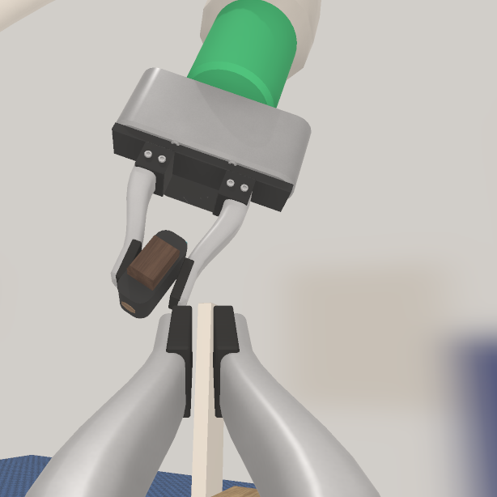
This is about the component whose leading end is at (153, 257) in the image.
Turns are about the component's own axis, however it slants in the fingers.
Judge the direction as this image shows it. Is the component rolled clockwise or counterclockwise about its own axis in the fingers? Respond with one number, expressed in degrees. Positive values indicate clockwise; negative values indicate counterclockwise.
14.3

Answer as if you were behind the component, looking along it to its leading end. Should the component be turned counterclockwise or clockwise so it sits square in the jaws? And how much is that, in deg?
Clockwise, 14.3°

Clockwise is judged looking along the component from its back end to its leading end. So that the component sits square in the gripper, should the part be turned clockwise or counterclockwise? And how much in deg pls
Clockwise, 14.3°

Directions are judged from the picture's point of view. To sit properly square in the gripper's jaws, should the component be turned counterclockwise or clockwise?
Counterclockwise
